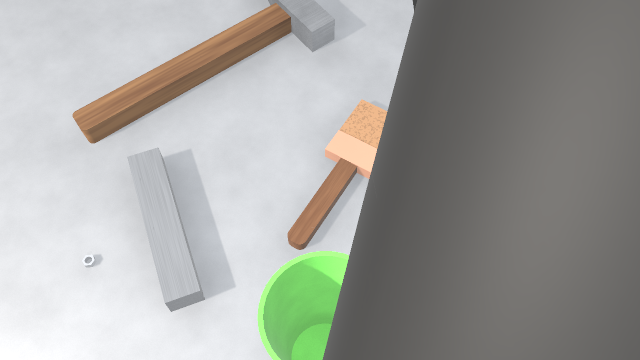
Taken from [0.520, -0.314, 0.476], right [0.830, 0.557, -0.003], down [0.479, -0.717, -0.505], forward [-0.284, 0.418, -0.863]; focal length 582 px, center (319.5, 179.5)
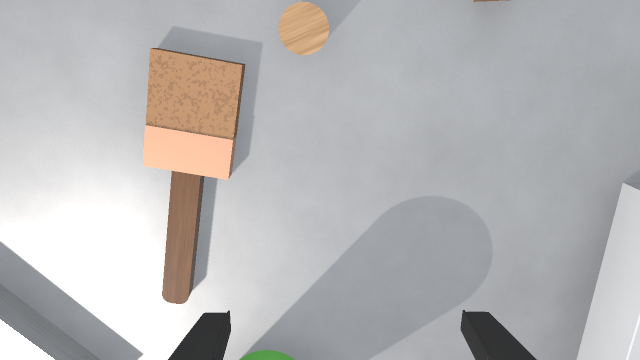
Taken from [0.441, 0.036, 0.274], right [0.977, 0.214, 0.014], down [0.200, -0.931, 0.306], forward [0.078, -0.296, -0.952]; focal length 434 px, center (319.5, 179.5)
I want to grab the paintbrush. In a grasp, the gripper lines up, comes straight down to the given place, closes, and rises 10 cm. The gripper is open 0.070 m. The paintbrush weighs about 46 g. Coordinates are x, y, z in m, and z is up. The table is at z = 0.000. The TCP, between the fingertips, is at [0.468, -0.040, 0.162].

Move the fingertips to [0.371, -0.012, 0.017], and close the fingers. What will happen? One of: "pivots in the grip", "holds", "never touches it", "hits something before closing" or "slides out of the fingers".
never touches it

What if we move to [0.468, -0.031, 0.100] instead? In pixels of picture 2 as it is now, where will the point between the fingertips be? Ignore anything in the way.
[341, 213]

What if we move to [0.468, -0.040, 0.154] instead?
[344, 304]

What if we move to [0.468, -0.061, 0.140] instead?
[329, 330]

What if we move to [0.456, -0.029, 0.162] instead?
[317, 279]
